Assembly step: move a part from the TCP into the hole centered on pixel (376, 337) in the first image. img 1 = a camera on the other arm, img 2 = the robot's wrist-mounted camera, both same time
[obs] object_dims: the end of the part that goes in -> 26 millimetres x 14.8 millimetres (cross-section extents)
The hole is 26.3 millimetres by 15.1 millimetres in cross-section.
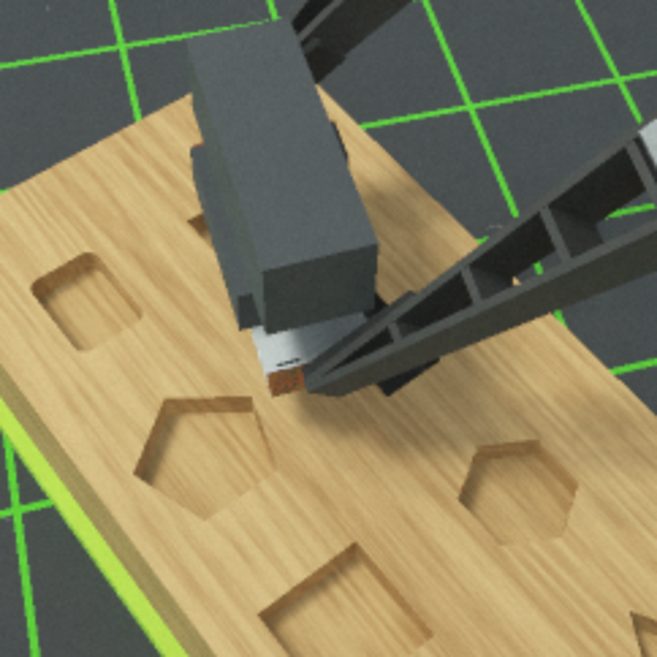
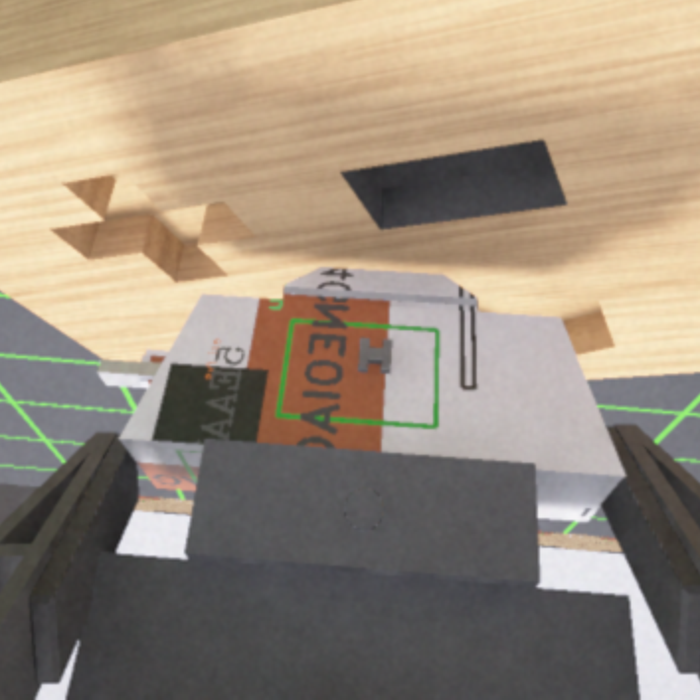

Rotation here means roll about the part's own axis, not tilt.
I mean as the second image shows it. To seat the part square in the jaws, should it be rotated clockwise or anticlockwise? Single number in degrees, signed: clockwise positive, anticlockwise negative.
0

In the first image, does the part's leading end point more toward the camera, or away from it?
away
